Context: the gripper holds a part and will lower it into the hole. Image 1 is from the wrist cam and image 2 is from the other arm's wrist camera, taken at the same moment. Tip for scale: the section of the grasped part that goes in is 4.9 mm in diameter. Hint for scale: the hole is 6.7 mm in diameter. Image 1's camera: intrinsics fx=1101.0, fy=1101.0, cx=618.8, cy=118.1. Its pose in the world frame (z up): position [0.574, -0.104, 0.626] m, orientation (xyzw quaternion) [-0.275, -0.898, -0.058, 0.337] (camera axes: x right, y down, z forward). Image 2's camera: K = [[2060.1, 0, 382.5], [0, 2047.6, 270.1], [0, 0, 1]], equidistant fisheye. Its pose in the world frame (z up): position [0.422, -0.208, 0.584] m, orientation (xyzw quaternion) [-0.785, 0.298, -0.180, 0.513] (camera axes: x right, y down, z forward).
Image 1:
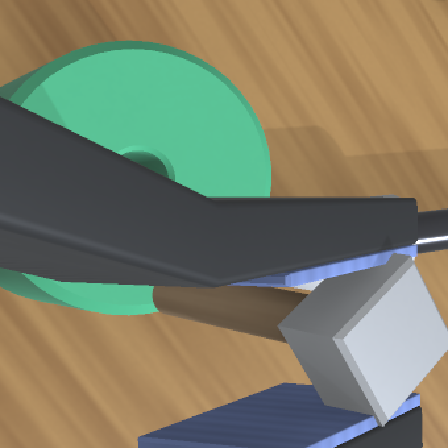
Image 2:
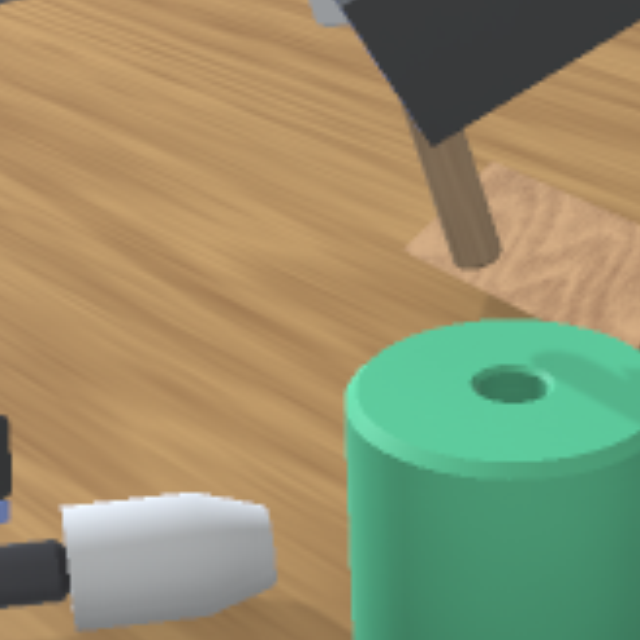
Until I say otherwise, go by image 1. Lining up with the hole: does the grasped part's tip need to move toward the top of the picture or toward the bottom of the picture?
up
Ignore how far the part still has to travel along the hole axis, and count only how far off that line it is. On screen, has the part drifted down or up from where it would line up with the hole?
Down
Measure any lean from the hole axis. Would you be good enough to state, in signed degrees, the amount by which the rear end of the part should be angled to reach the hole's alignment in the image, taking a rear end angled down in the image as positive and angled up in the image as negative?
-6°
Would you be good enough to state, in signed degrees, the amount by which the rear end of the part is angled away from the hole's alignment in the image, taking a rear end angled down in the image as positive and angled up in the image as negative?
+6°
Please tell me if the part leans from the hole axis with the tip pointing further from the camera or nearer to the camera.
nearer
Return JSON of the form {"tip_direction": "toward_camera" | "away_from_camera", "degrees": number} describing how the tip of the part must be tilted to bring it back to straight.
{"tip_direction": "away_from_camera", "degrees": 16}
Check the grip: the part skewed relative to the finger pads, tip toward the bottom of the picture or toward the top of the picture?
up
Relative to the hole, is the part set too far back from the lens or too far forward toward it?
Too far back from the lens, 1.6 mm.
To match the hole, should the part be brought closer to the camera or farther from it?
Closer
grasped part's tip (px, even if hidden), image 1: (170, 291)
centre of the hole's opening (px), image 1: (139, 180)
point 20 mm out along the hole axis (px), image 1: (201, 172)
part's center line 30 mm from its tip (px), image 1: (365, 333)
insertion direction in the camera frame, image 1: [-0.64, 0.08, 0.77]
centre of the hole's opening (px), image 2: (513, 383)
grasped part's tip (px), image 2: (479, 261)
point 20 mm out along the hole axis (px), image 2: (513, 183)
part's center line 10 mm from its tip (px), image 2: (449, 167)
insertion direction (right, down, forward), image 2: [0.02, 0.91, 0.41]
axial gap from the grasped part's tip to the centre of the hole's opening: 7.2 mm
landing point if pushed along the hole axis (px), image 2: (480, 328)
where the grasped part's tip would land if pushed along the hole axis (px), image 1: (149, 288)
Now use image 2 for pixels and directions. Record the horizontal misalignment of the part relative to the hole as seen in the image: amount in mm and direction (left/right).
3.1 mm left
